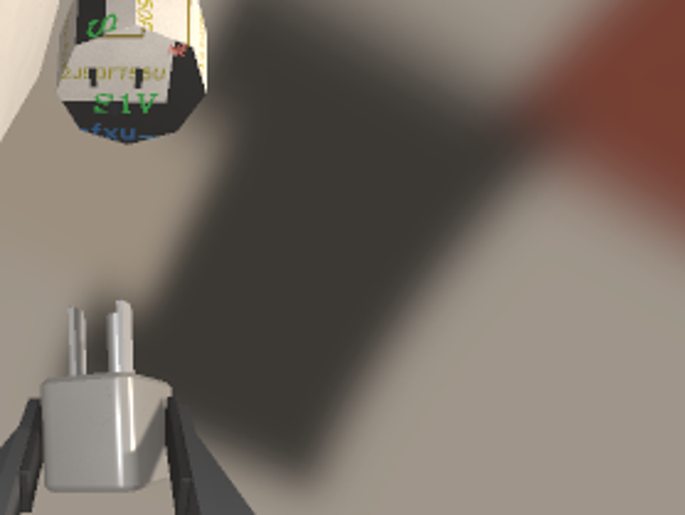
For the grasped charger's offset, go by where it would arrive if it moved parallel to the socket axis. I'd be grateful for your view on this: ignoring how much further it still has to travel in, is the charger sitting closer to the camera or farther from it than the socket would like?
closer

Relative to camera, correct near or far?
Far

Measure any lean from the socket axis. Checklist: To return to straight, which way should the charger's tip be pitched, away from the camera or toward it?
The tip should be pitched 10.1° away from the camera.

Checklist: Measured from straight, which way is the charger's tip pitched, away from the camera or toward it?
The tip is pitched 10.1° toward the camera.

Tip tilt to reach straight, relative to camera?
10.1° away from the camera.

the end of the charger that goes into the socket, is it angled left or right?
left

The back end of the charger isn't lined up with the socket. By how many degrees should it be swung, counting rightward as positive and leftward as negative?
-4.7°

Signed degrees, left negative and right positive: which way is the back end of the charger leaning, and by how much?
+4.7°
